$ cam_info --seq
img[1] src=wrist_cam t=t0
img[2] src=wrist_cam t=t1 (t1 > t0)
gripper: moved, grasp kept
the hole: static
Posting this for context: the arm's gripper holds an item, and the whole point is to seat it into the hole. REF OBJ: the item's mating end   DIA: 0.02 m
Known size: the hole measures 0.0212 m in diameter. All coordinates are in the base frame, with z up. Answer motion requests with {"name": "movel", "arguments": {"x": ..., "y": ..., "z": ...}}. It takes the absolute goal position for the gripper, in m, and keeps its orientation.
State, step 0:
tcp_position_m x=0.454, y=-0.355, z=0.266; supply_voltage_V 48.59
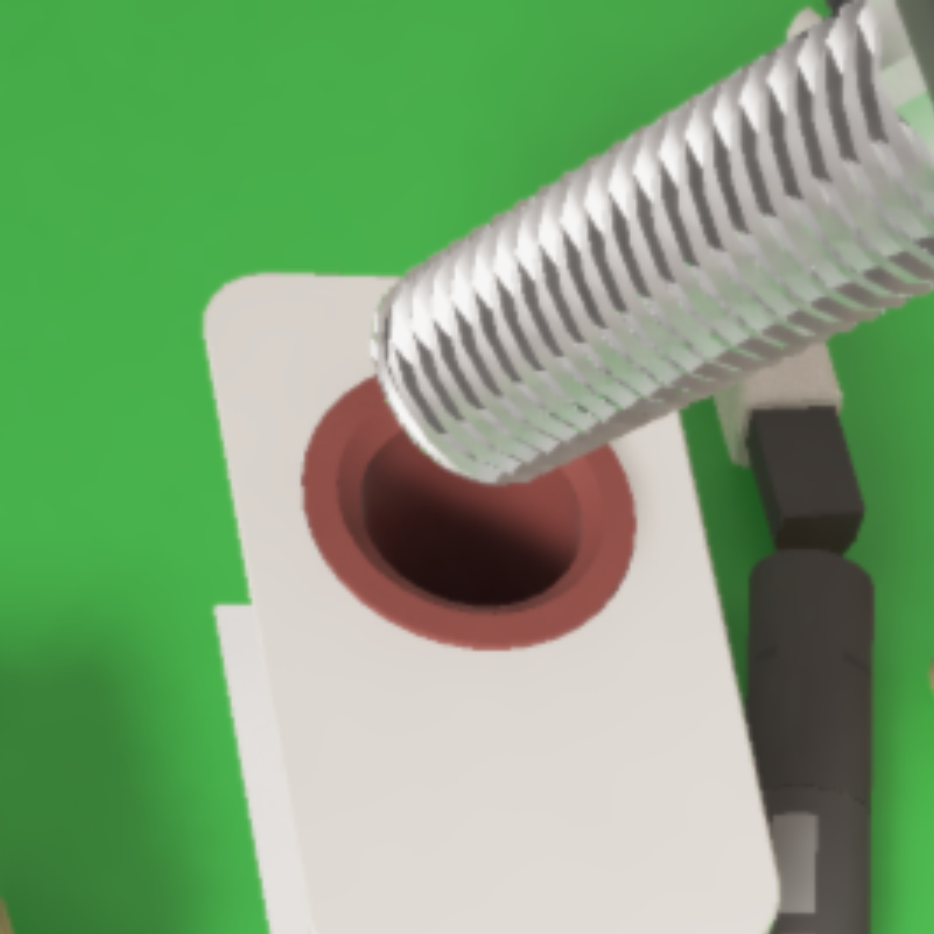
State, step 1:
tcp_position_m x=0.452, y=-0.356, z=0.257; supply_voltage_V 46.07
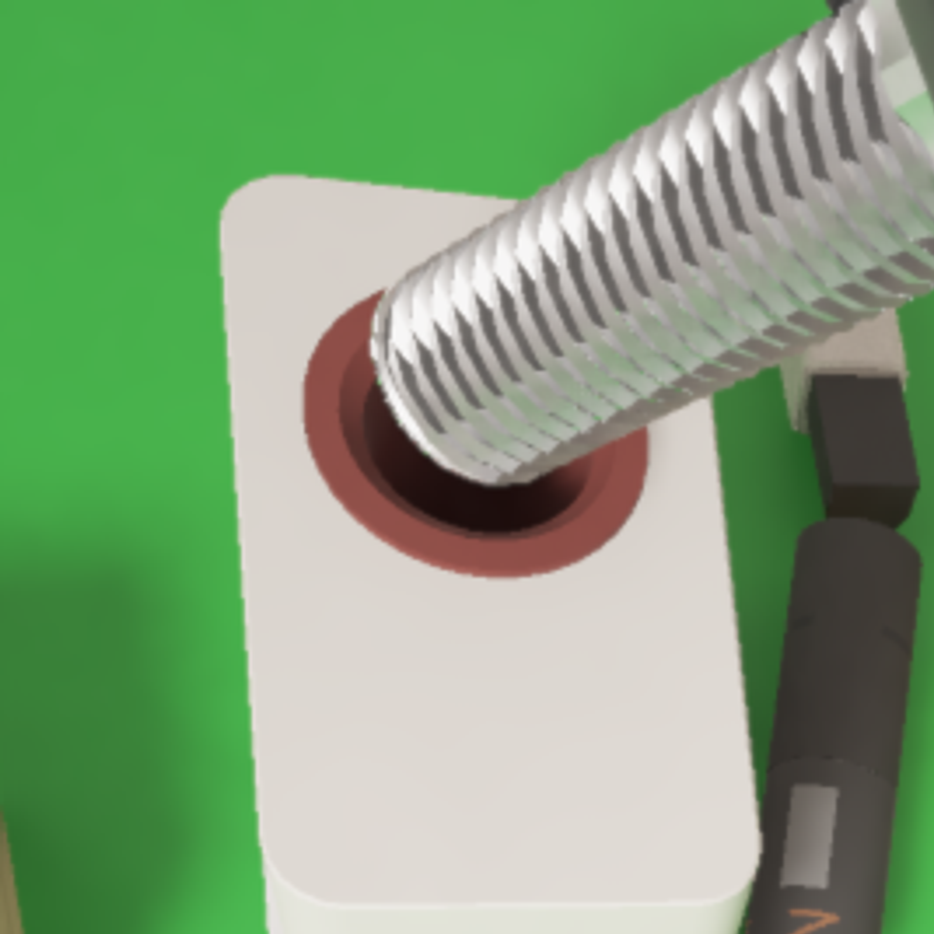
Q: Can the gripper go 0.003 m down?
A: {"name": "movel", "arguments": {"x": 0.452, "y": -0.356, "z": 0.254}}
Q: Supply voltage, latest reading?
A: 46.07 V
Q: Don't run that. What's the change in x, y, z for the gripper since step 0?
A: x=-0.002, y=-0.001, z=-0.009
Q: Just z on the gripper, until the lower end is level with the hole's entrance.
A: {"name": "movel", "arguments": {"x": 0.452, "y": -0.356, "z": 0.250}}
